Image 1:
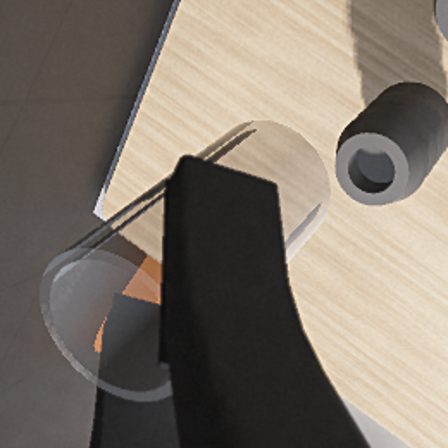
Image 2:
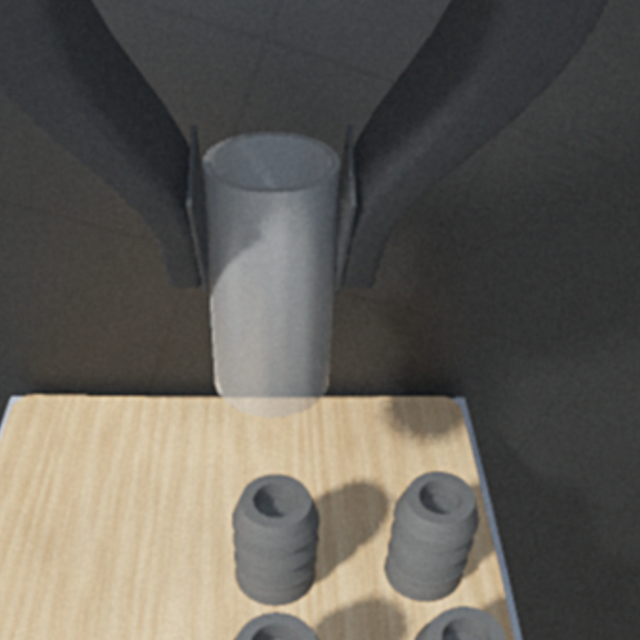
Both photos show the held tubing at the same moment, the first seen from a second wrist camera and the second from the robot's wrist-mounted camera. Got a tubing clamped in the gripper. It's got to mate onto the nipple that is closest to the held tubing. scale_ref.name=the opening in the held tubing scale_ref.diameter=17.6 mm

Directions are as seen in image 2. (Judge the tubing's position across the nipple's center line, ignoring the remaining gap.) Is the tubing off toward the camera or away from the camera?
away from the camera
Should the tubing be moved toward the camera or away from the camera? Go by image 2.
toward the camera
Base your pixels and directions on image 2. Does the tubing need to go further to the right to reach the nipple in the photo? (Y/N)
Y
